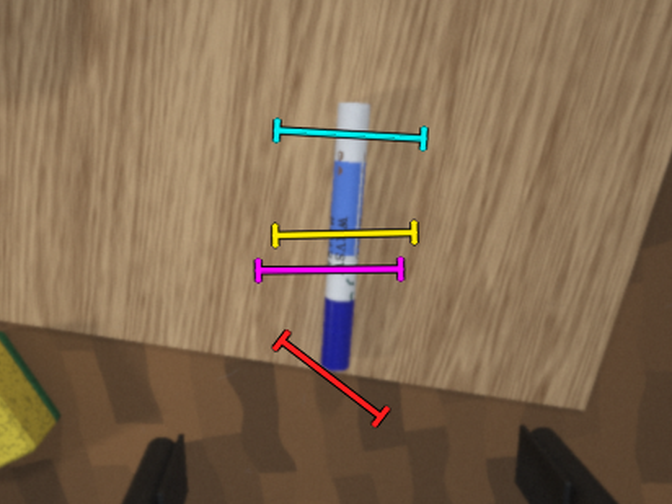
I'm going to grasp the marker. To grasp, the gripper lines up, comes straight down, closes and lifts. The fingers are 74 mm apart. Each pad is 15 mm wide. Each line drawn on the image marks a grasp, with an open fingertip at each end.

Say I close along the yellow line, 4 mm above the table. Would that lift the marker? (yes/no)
yes
